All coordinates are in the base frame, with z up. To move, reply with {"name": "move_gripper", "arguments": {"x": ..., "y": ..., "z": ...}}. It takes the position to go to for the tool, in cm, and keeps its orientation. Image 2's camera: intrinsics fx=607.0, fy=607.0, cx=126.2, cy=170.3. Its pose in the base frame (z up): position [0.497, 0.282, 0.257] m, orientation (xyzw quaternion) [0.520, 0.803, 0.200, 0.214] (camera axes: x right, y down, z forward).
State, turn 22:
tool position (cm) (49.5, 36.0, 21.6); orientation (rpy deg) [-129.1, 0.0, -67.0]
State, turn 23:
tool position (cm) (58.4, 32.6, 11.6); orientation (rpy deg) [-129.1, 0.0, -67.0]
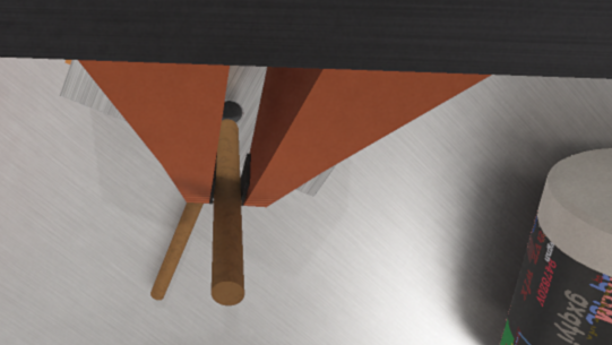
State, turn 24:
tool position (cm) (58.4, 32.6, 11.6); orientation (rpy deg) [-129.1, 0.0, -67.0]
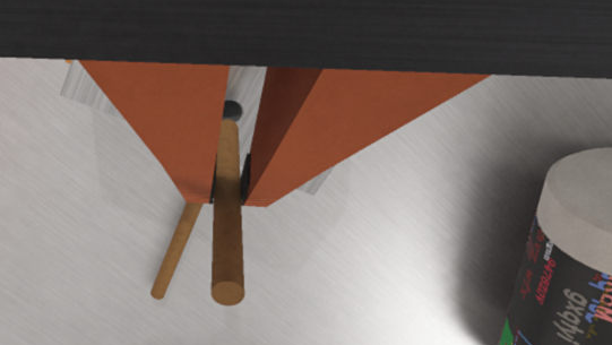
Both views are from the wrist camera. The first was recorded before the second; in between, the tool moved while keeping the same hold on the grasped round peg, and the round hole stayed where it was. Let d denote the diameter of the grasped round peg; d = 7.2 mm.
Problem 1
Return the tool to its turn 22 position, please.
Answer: {"name": "move_gripper", "arguments": {"x": 49.5, "y": 36.0, "z": 21.6}}
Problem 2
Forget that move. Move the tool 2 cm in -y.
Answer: {"name": "move_gripper", "arguments": {"x": 58.4, "y": 30.6, "z": 11.6}}
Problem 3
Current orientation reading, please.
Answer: [-129.1, 0.0, -67.0]
